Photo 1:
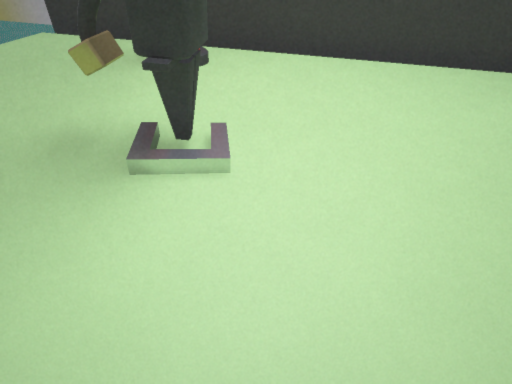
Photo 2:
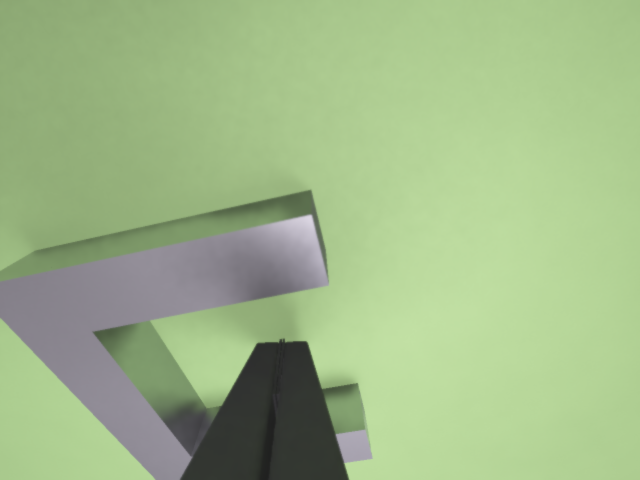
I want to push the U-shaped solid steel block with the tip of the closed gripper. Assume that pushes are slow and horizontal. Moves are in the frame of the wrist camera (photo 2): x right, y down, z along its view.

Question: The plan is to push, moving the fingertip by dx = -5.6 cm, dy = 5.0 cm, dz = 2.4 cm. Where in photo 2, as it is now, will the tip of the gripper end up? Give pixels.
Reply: (141, 464)

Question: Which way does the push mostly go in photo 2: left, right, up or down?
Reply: left

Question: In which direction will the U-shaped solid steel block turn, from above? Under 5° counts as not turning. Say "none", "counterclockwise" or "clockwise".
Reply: clockwise

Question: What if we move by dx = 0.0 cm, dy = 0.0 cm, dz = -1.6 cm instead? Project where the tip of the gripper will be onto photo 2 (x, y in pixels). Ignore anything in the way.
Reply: (274, 383)
